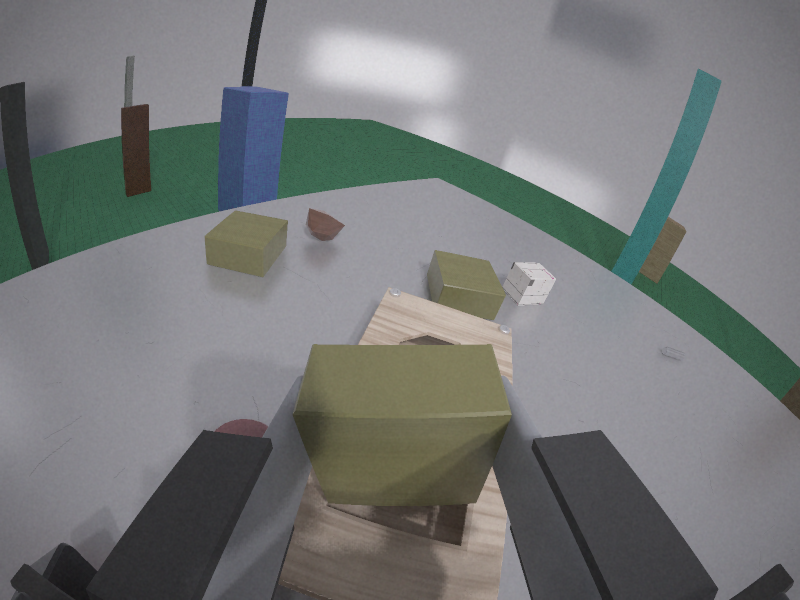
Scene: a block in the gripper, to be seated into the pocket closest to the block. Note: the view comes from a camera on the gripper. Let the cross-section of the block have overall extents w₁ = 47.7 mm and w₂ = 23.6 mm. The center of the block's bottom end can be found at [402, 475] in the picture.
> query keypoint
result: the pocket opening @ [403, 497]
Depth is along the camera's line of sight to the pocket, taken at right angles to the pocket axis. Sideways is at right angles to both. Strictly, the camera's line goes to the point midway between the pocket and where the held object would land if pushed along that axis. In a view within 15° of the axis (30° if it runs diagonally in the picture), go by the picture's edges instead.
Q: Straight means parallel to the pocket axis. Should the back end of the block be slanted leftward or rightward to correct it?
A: It should be slanted rightward.
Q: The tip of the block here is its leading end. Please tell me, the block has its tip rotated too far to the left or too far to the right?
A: Too far to the right.
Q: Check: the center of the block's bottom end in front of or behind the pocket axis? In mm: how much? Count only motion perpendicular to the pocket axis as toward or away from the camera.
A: 2.9 mm behind
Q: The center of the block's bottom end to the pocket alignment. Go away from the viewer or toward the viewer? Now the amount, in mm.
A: 2.9 mm toward
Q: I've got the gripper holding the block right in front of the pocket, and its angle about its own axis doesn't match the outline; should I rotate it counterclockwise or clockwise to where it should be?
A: Rotate it 14° clockwise.
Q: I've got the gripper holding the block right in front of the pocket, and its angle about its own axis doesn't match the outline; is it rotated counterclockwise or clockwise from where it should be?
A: It's rotated 14° counterclockwise from where it should be.
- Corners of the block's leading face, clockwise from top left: [338, 447], [466, 447], [473, 502], [330, 502]
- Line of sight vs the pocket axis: 25°
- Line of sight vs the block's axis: 27°
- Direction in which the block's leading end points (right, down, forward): [0.00, 0.83, 0.56]
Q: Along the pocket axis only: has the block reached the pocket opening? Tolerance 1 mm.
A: No
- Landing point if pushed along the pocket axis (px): [396, 485]
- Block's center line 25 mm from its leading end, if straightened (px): [422, 440]
